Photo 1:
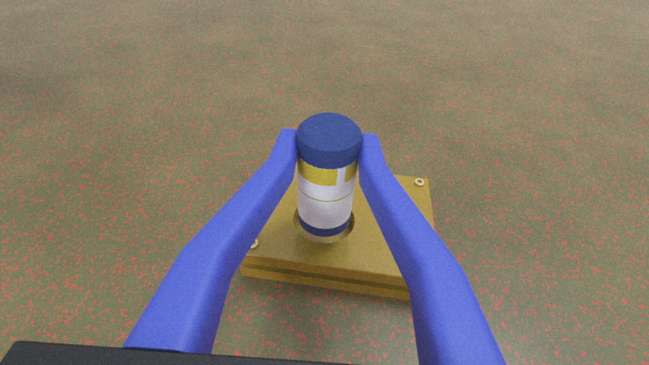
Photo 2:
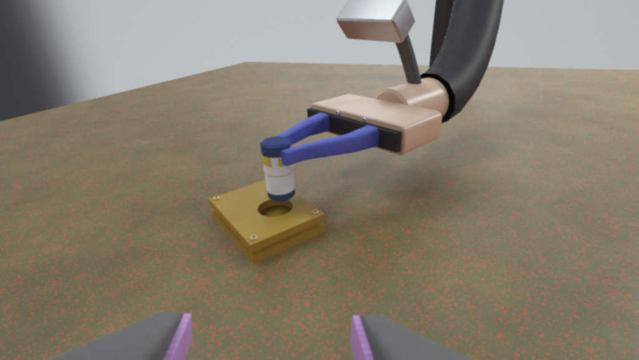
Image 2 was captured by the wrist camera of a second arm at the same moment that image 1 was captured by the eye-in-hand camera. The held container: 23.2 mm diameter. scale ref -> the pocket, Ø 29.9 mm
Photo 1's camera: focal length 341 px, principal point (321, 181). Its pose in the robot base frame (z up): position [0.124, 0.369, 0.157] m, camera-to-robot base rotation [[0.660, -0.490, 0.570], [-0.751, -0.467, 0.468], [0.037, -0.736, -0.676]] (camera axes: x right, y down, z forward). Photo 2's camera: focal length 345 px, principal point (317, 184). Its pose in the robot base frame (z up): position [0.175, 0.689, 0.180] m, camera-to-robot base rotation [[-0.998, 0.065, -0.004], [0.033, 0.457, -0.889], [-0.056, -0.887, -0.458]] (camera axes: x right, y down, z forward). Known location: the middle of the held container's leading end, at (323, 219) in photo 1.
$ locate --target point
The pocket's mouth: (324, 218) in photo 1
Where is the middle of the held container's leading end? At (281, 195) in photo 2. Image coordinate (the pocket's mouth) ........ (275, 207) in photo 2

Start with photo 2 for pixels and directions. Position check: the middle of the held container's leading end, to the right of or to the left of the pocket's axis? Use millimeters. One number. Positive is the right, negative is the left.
7

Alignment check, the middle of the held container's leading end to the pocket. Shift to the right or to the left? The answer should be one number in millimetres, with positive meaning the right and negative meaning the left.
-7

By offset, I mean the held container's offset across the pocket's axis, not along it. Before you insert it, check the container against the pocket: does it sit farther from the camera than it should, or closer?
Farther

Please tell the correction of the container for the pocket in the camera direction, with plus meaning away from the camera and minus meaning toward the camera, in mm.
-4 mm
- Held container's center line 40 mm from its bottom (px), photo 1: (328, 148)
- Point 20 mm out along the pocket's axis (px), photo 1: (325, 188)
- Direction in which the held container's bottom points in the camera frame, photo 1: [-0.04, 0.74, 0.68]
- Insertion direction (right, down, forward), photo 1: [-0.04, 0.74, 0.68]
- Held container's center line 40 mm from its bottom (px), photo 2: (276, 151)
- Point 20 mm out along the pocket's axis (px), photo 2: (272, 186)
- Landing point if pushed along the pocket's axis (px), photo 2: (282, 204)
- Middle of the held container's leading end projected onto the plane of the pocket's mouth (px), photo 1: (323, 230)
